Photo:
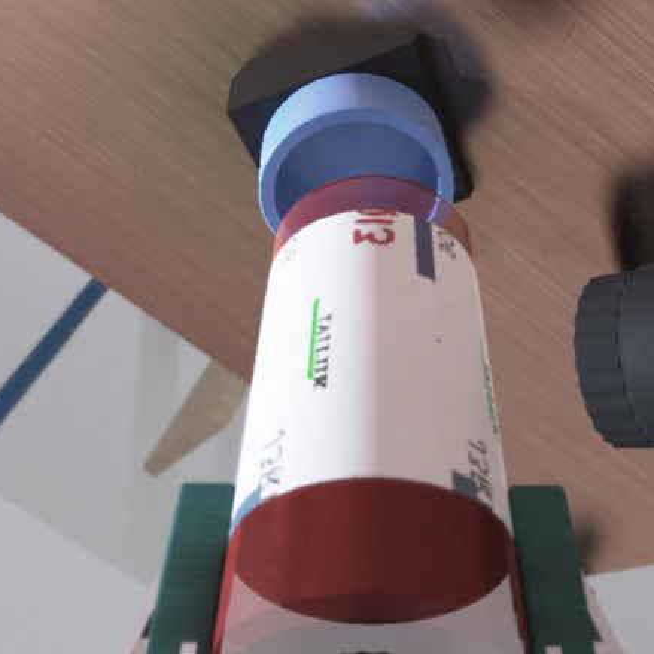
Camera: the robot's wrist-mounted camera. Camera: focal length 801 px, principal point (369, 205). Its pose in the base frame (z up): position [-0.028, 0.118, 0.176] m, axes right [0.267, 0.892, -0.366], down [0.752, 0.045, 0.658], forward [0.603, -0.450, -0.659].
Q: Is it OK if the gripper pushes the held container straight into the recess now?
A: Not yet. Tilt the held container's rear end 4° to the right and 3° nearer to the camera, pivoting on its leading end. Move the held container 2.4 mm to the left and 11.1 mm further from the camera. Then guide it straight in.

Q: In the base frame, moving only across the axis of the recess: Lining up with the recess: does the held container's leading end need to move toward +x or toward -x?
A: +x

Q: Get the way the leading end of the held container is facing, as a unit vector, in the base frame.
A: [0.01, -0.37, -0.93]

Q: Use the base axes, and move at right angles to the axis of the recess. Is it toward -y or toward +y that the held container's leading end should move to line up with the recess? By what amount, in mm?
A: -y, 3.8 mm

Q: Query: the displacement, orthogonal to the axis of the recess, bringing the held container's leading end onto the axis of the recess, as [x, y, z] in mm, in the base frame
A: [10.4, -3.8, 2.4]

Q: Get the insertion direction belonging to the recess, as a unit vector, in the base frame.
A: [0.04, -0.45, -0.89]

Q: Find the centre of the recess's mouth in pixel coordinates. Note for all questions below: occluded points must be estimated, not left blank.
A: (357, 194)

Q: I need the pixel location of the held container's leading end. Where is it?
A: (373, 248)

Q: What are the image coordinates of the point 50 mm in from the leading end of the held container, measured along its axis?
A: (372, 441)

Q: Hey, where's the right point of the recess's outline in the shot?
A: (440, 185)

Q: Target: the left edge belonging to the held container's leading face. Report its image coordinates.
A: (286, 253)

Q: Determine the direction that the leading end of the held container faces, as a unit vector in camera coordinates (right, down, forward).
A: [0.01, -0.62, 0.79]

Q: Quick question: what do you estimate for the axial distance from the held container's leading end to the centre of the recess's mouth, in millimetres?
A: 38.0 mm

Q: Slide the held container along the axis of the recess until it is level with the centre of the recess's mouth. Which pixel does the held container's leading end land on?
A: (363, 158)

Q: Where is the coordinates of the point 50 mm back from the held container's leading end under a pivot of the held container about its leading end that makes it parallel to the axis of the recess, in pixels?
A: (393, 430)
